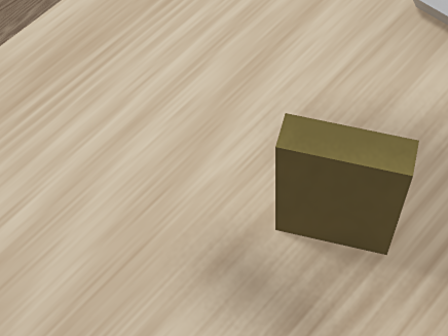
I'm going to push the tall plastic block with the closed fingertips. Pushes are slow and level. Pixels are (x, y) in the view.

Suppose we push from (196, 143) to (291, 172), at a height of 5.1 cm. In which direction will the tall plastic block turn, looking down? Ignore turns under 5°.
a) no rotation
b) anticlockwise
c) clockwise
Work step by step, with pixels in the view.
In the view, it goes mostly right.
The center of mass is at (340, 189).
The push's line passes through the center of mass.
Pushing right, through the center of mass, slides it with almost no turn.
Answer: a
